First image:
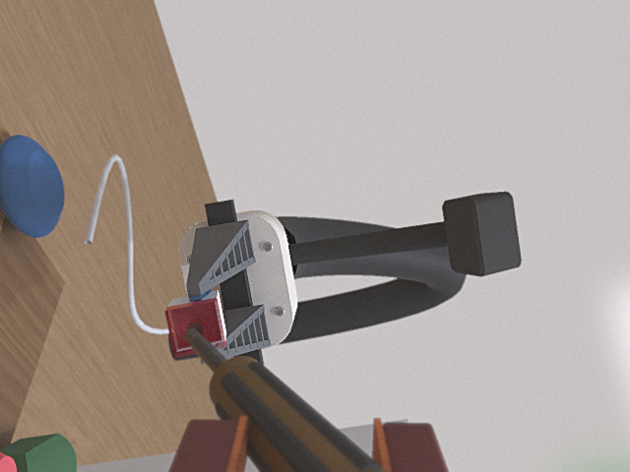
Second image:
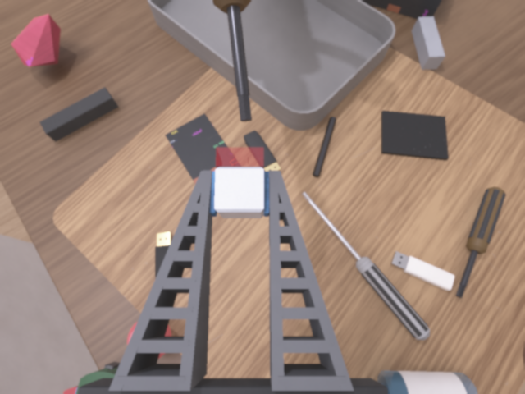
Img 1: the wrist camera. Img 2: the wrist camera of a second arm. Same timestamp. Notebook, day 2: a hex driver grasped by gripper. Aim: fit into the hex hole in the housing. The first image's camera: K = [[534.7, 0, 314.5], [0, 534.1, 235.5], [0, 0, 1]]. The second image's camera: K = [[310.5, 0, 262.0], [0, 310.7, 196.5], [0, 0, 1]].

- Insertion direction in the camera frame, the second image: [0.00, 0.98, -0.20]

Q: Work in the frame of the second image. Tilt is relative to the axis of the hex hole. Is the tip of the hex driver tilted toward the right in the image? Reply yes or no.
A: yes
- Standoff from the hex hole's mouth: 15 mm
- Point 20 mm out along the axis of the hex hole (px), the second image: (242, 108)
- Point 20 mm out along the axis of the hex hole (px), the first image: (190, 344)
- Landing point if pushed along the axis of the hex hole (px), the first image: (194, 324)

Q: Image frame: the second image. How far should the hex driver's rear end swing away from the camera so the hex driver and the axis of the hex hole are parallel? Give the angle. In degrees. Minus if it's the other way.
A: 18

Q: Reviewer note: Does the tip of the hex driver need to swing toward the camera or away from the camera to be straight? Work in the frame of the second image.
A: The tip needs to swing 18° toward the camera.

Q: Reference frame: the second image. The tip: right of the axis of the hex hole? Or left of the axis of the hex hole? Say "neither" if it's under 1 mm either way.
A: Right

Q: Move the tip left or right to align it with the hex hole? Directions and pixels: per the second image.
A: Left
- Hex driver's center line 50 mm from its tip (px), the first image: (243, 390)
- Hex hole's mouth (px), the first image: (195, 329)
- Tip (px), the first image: (191, 334)
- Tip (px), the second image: (246, 121)
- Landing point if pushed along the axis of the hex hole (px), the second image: (245, 155)
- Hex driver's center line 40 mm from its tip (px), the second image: (234, 16)
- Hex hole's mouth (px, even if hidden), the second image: (241, 155)

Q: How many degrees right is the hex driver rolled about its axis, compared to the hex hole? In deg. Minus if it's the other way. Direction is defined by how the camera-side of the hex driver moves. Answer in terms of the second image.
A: -2

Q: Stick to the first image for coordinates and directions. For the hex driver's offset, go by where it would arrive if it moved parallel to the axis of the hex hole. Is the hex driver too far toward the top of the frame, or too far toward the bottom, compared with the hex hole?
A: Too far toward the top

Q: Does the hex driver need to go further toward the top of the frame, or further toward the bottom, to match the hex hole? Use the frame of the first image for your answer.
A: Further toward the bottom

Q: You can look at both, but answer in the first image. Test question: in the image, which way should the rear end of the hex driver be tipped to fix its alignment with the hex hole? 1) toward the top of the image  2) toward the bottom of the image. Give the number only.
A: 1

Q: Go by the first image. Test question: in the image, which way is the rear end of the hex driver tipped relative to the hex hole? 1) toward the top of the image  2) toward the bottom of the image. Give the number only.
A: 2

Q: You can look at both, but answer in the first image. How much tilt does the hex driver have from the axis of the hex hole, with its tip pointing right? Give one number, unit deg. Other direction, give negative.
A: -19
